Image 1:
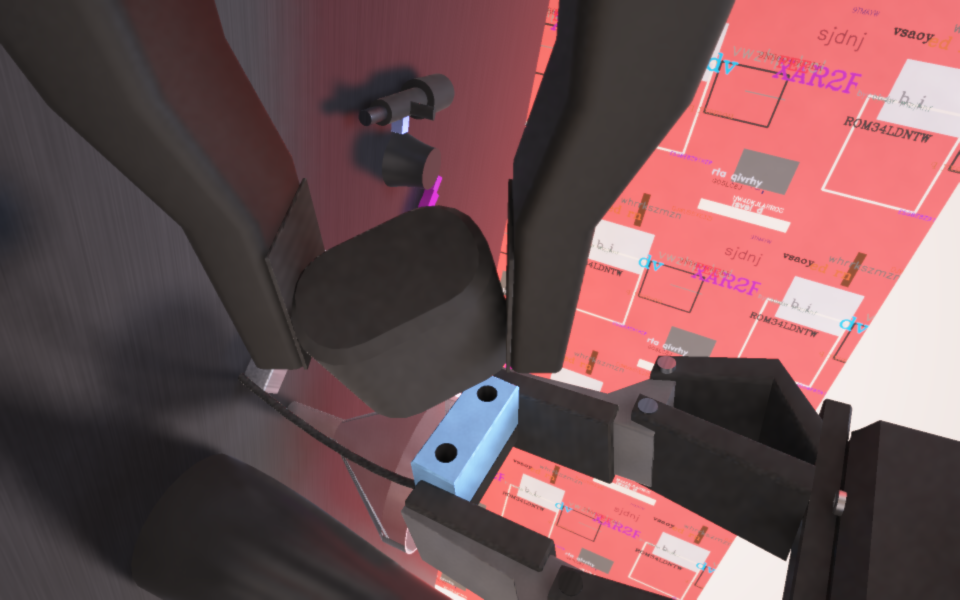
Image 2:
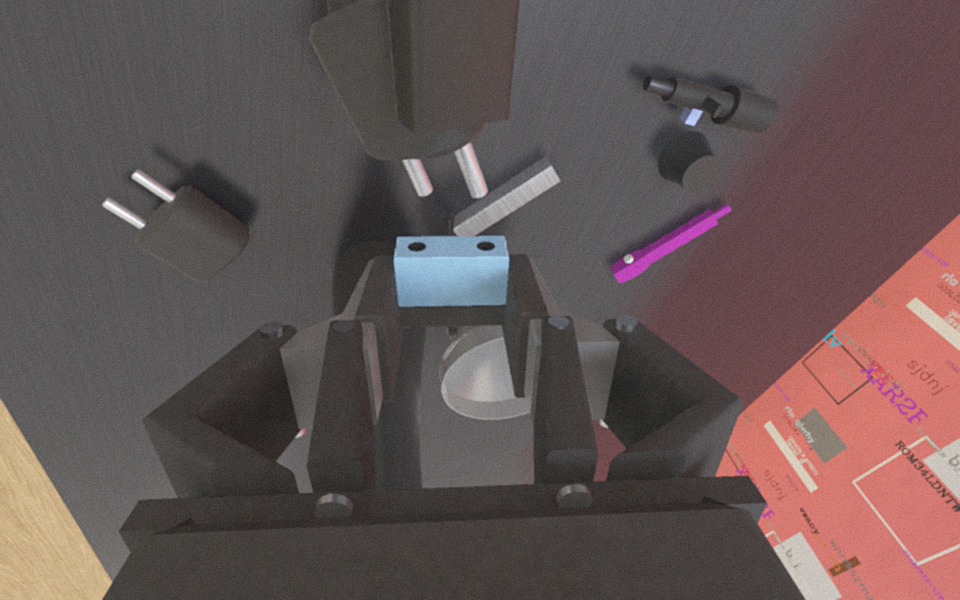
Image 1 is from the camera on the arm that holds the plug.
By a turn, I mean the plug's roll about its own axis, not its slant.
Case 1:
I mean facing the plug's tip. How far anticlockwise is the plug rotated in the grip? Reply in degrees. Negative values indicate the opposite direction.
-26
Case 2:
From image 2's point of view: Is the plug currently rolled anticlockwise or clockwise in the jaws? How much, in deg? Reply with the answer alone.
26° anticlockwise
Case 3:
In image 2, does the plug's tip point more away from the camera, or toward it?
Away
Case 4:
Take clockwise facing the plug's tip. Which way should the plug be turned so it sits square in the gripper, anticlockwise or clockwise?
Anticlockwise
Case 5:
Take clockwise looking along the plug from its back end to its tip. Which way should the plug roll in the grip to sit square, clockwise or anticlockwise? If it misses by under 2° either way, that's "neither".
Clockwise
